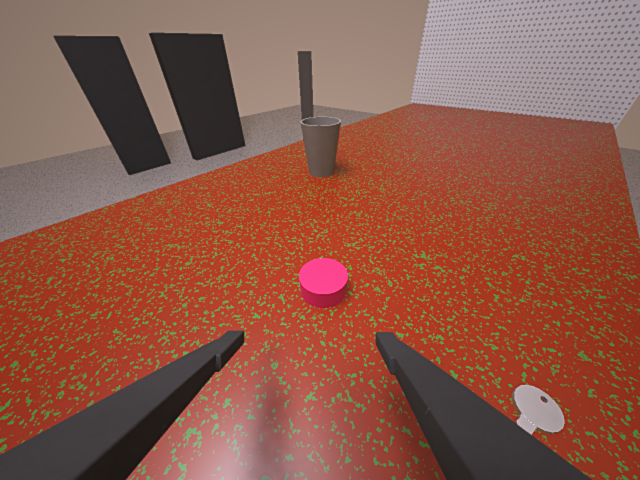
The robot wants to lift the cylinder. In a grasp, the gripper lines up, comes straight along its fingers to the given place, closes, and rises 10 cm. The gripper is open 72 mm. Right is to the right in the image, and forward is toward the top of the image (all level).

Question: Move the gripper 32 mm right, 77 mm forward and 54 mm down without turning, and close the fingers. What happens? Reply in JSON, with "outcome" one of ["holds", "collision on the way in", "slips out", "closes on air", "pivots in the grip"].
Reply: {"outcome": "collision on the way in"}

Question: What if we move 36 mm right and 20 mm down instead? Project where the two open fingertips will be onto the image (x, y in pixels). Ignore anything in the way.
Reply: (310, 353) and (431, 355)

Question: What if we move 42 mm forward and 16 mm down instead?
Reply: (263, 294) and (362, 295)

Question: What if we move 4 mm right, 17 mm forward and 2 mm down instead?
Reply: (259, 311) and (377, 312)

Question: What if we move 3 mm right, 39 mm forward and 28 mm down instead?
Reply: (269, 307) and (365, 308)

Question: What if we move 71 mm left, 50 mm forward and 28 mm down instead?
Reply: (179, 298) and (269, 298)

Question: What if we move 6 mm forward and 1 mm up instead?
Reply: (246, 325) and (373, 327)

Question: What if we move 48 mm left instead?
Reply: (159, 337) and (288, 339)

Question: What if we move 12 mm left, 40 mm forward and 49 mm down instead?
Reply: (255, 322) and (344, 323)
